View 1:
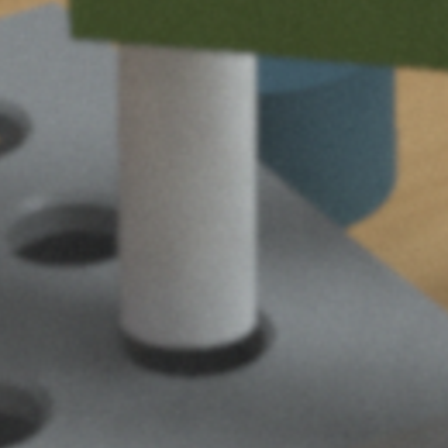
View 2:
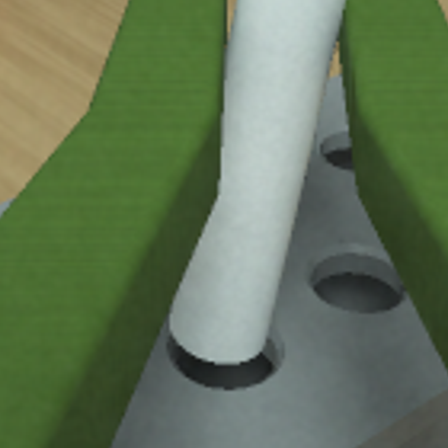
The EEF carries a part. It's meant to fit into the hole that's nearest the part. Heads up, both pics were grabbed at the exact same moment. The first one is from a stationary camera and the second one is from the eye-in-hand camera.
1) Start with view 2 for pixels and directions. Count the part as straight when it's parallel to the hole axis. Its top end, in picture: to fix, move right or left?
left

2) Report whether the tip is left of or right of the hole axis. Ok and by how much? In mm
1.1 mm left

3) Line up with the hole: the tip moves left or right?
Right
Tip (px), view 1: (187, 319)
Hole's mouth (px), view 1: (195, 335)
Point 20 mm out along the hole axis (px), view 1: (187, 127)
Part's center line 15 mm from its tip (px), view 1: (186, 152)
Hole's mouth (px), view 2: (226, 346)
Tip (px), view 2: (217, 327)
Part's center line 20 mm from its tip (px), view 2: (251, 176)
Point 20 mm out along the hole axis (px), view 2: (236, 193)
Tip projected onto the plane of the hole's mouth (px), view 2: (216, 343)
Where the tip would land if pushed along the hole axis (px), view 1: (188, 341)
